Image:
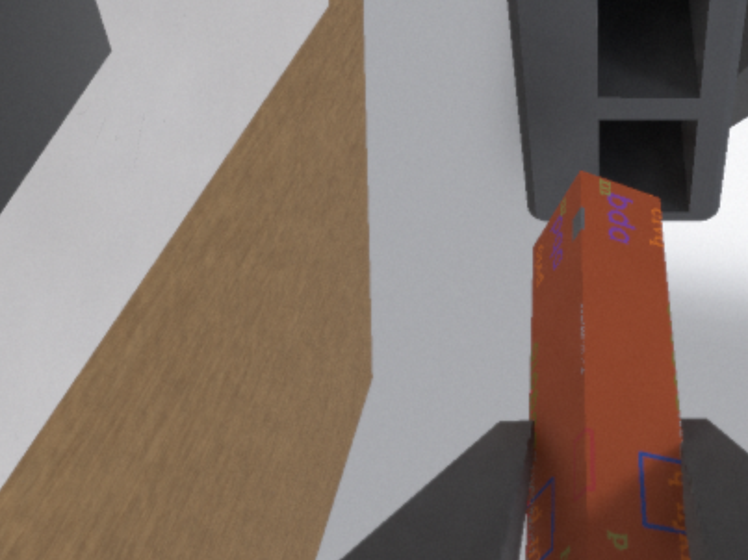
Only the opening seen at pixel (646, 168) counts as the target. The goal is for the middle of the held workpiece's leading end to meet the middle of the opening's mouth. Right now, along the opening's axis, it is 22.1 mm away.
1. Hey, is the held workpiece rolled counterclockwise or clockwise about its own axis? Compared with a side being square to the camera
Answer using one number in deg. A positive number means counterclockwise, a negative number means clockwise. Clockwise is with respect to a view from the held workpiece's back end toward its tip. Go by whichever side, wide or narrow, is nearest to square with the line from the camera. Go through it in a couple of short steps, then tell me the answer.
Across its tip, its midline runs from (555, 209) to (632, 234)
Square to the camera, that would run from (552, 223) to (637, 221)
So it's rolled about 27° clockwise
So: -27

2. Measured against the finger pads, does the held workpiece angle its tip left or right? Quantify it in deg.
Left, 1 deg

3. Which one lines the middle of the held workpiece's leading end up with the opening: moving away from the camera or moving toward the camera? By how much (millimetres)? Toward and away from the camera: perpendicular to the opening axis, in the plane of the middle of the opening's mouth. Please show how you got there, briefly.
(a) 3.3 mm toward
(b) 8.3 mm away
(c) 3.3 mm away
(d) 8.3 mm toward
Tip at (594, 222), opening at (646, 168)
Gap along the axis ≈ 22.1 mm
Pushed straight in, it lands at (594, 133)
Its miss has a component of 36.0 px toward the camera
Scale that way ≈ 4.33 px/mm
Offset = 36.0 / 4.33 = 8.3 mm
So: b

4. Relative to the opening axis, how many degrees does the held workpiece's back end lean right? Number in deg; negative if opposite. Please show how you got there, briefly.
Tip at (594, 222)
50 mm back along its center line: (603, 503)
If it were straight, that would be at (595, 500)
The difference has a component of 8.2 px right
At about 7.86 px/mm, that's 8.2 / 7.86 = 1.0 mm
Its back end leans asin(1.0 / 50) = 1° that way, so its tip points left
So: +1

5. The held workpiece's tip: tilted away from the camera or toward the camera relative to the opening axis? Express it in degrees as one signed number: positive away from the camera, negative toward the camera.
-1

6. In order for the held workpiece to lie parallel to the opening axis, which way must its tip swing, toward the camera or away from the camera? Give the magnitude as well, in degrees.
Away, 1 deg

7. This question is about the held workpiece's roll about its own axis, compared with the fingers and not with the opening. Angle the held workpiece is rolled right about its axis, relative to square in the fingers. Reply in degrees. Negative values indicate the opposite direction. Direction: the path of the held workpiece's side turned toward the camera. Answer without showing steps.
+26

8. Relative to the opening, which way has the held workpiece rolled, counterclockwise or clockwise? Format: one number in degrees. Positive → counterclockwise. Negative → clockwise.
-26

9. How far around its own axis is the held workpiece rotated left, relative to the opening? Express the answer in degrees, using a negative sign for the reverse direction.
-26

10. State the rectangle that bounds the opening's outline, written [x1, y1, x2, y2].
[598, 119, 698, 212]

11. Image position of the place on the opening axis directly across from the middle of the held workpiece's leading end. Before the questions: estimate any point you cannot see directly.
(651, 256)
